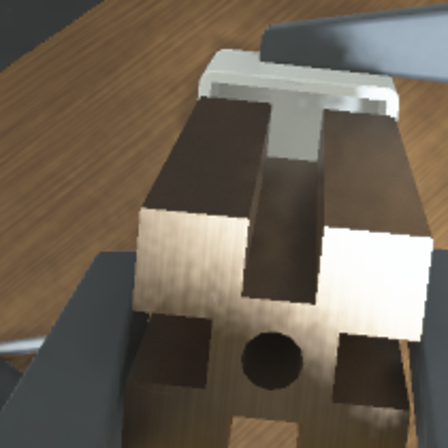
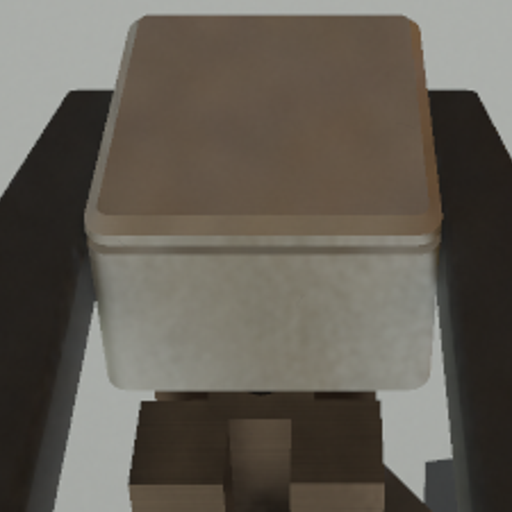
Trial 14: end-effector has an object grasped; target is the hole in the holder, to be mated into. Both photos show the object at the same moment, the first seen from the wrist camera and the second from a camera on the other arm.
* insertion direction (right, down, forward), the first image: [0.02, -0.15, 0.99]

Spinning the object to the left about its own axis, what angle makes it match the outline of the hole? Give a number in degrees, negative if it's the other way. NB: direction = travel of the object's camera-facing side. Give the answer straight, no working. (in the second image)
0.0
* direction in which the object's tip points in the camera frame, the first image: [0.02, -0.15, 0.99]
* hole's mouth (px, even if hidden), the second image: [274, 264]
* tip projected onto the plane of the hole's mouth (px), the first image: [291, 165]
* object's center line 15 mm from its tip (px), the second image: [265, 445]
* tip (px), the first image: [287, 199]
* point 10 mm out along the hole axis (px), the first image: [288, 193]

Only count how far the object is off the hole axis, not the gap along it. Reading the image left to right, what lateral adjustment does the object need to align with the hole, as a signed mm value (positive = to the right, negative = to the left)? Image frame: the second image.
+2.0 mm
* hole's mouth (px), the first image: [290, 176]

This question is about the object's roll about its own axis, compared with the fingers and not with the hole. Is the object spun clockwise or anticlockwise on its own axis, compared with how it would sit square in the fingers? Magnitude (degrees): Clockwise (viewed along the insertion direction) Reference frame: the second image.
clockwise, 6.7 degrees
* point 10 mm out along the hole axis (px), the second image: [275, 320]
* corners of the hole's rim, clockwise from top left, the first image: [211, 81], [387, 100], [367, 269], [195, 250]

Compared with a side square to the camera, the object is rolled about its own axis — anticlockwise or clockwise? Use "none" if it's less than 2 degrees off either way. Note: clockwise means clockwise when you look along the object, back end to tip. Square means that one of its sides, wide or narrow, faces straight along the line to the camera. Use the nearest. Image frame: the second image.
anticlockwise
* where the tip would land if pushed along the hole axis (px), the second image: [257, 264]
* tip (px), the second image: [262, 373]

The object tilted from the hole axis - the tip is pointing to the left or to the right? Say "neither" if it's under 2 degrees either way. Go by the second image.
neither
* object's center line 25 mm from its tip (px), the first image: [282, 255]
